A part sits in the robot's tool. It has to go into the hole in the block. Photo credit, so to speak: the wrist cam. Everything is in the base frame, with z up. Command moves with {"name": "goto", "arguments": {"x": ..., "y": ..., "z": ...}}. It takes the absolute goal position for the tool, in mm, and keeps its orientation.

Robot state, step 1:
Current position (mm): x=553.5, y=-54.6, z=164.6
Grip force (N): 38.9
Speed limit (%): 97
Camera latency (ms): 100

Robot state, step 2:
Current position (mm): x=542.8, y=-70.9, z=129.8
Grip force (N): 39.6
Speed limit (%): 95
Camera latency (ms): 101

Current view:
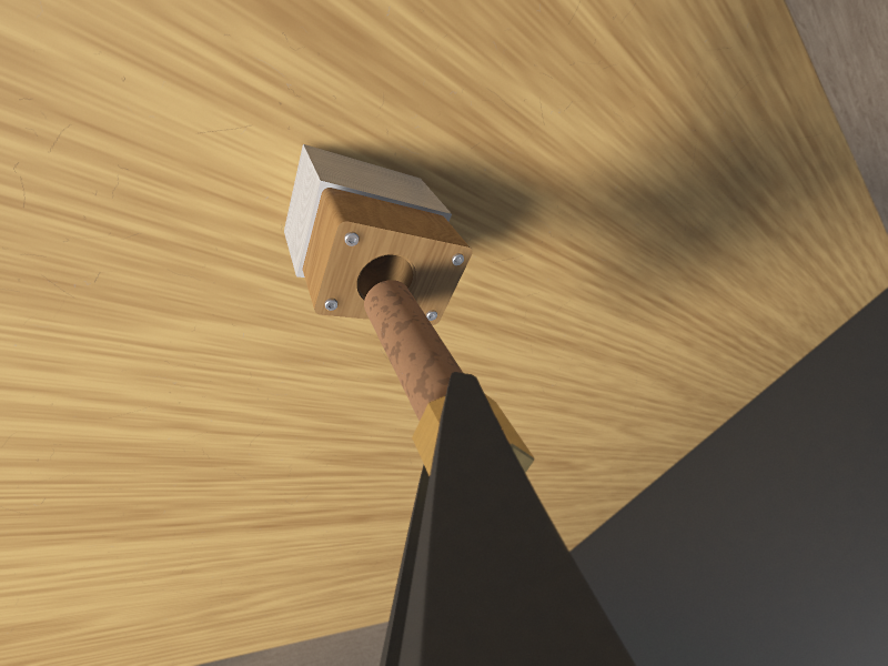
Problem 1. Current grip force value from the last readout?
39.6 N
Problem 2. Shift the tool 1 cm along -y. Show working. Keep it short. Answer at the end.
Now at x=542.8, y=-70.9, z=129.8
Move by x=0.0, y=-10.0, z=0.0
x: 542.8 + 0.0 = 542.8
y: -70.9 - 10.0 = -80.9
z: 129.8 + 0.0 = 129.8
Answer: {"name": "goto", "arguments": {"x": 542.8, "y": -80.9, "z": 129.8}}
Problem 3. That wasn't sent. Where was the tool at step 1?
x=553.5, y=-54.6, z=164.6
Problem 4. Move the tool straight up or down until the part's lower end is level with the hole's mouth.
{"name": "goto", "arguments": {"x": 542.8, "y": -70.9, "z": 120.9}}
